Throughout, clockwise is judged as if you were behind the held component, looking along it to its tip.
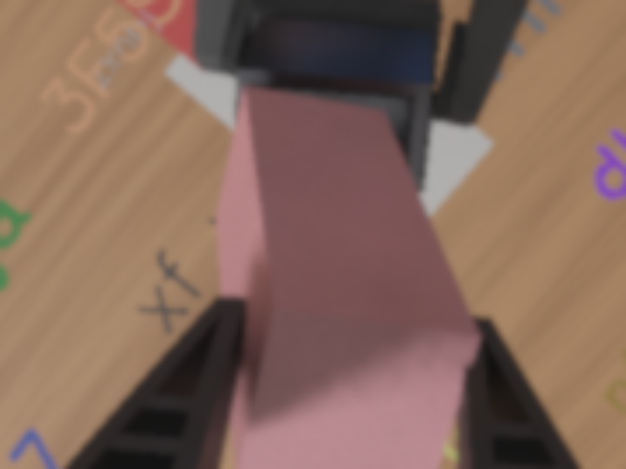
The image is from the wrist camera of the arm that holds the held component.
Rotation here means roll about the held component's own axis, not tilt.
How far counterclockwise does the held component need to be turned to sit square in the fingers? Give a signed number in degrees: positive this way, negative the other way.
9.8
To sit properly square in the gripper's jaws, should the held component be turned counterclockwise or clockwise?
Counterclockwise
